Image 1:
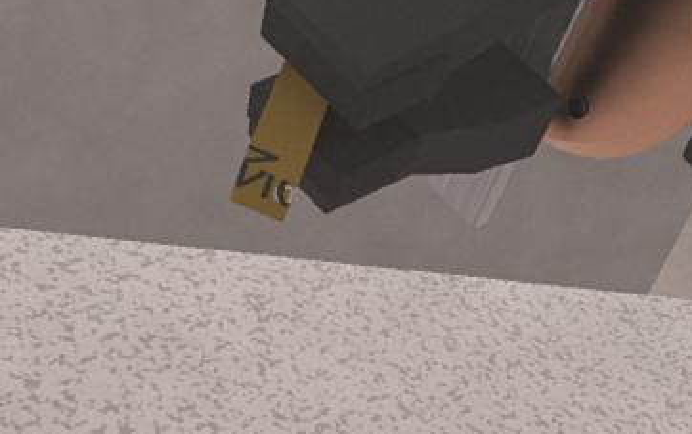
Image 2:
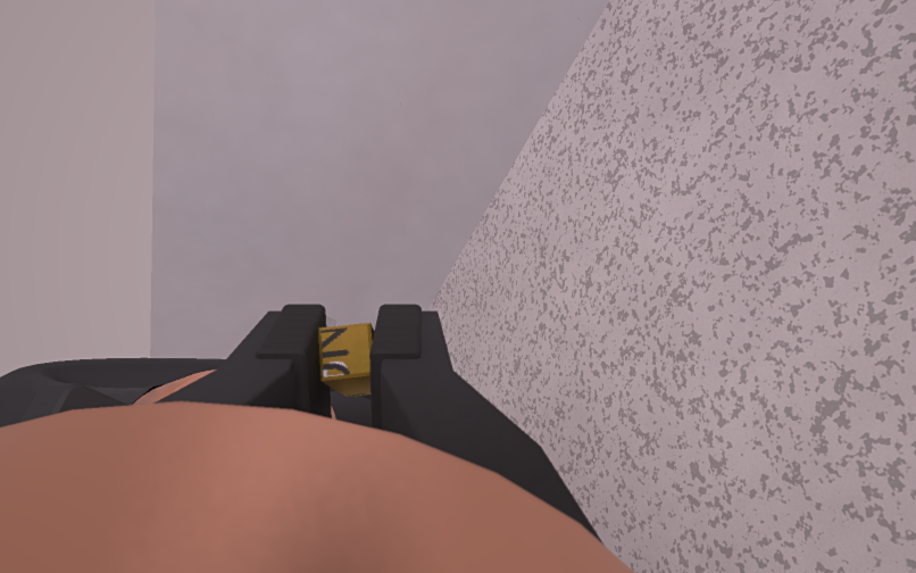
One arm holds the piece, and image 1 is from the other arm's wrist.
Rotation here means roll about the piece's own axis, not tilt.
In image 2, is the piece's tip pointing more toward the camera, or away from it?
away
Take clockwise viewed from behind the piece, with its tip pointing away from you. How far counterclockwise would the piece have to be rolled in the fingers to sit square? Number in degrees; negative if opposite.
-6.3
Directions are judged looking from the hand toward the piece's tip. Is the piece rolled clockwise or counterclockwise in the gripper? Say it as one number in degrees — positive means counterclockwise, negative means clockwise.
6.3
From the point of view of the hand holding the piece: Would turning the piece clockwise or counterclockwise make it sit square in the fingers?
clockwise
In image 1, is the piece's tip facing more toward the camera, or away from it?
toward
